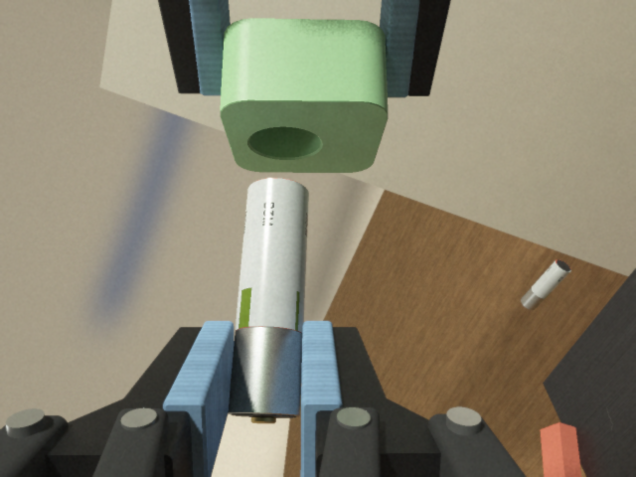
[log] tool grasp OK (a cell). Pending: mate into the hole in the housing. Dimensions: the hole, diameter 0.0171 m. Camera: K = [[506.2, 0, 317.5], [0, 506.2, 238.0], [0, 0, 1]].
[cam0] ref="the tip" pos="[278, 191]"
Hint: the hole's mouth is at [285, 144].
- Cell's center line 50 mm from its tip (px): [263, 416]
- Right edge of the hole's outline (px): [320, 145]
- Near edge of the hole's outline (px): [285, 127]
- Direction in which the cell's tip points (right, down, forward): [0.03, -0.93, 0.37]
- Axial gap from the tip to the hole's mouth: 11.4 mm
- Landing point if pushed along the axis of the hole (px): [279, 146]
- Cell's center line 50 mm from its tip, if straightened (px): [274, 416]
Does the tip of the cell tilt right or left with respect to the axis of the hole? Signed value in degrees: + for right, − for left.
+2
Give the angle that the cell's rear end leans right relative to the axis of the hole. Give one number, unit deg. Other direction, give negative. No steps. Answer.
-2
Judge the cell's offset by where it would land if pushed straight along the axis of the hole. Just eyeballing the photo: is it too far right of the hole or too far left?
It's too far left.
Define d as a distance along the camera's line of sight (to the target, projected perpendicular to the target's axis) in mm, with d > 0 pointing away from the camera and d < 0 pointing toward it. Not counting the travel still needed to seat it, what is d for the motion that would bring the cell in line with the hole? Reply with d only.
-1.2
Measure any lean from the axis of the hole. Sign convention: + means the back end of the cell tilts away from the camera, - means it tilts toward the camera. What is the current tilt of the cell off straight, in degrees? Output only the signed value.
-6
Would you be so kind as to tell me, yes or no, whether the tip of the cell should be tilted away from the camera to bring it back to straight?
No
